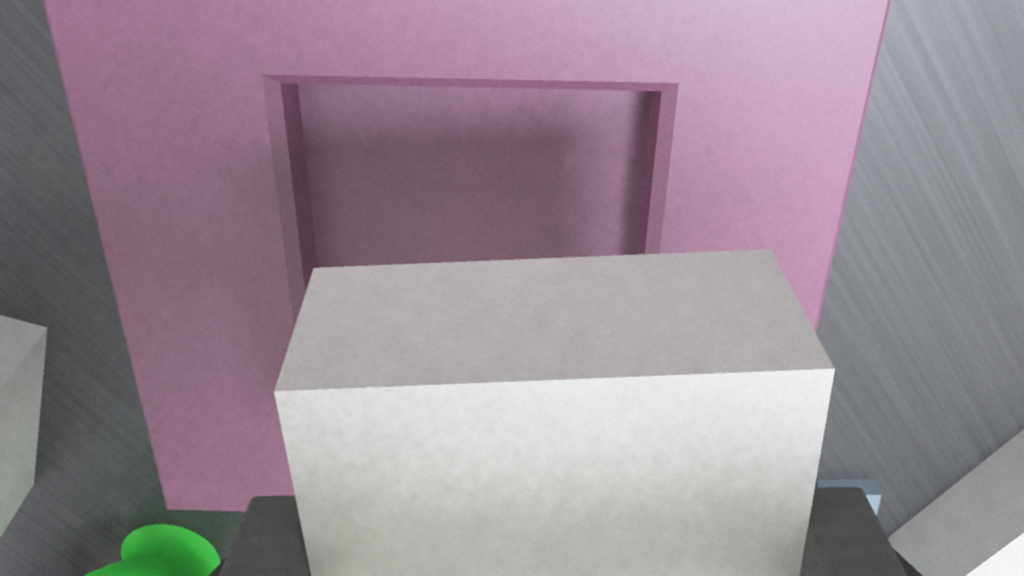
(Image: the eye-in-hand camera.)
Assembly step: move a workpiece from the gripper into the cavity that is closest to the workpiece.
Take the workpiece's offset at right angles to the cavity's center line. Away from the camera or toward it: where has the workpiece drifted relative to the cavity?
Toward it
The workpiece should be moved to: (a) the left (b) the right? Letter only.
a
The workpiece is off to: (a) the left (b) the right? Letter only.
b
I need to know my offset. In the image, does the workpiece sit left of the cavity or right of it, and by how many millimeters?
Right of it, 11 mm
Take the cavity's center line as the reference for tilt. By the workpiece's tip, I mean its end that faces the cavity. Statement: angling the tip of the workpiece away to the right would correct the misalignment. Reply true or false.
true
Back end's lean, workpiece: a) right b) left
a
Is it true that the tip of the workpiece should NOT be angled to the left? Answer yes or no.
yes
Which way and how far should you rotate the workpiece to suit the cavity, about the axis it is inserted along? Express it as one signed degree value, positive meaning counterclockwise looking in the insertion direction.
-3°
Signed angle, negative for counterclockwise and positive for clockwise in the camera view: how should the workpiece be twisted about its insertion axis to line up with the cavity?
3°
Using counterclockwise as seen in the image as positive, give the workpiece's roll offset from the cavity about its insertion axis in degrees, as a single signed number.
3
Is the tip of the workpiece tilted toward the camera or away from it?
away
